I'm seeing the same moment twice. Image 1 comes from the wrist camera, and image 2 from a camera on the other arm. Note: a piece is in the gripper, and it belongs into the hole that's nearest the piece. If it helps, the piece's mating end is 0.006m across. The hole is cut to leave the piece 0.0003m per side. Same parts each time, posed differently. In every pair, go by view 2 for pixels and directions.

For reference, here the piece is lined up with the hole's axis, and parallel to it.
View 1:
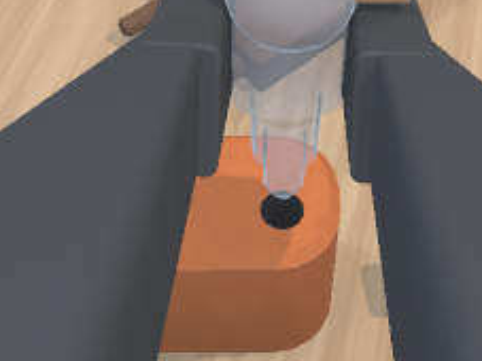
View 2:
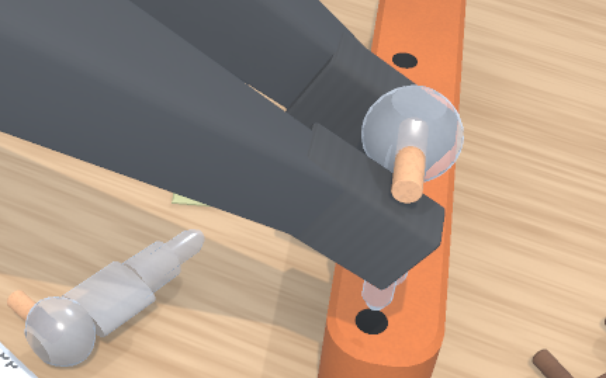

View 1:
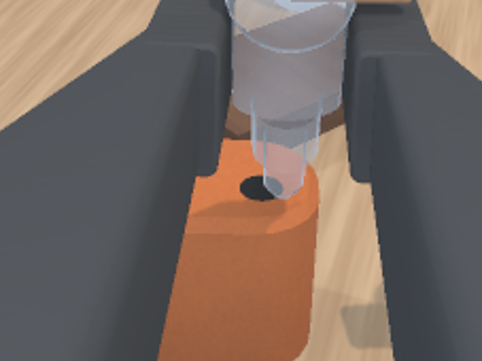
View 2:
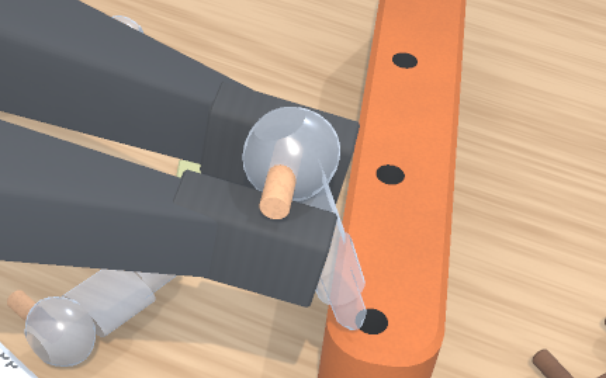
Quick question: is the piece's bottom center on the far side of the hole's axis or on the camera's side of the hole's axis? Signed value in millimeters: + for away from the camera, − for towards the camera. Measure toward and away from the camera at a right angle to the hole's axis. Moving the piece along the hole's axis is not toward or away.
-3.3
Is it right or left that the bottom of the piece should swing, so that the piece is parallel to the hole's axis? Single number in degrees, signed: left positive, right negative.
21.5
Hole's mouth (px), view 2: (371, 321)

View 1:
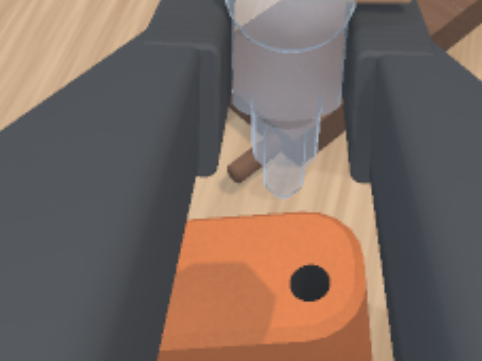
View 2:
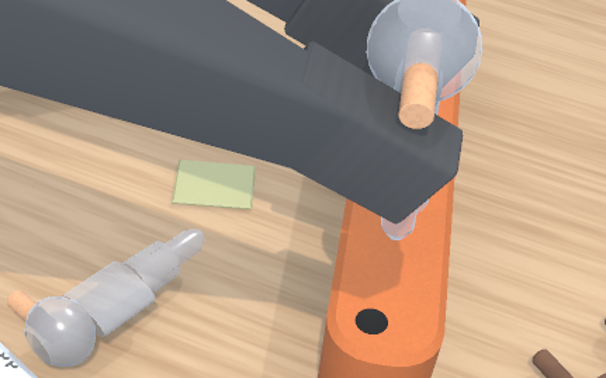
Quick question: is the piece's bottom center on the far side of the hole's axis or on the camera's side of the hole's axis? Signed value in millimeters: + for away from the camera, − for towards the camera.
2.2
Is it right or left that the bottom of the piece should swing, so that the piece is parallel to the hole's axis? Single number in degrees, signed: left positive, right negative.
2.6
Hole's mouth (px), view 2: (371, 321)
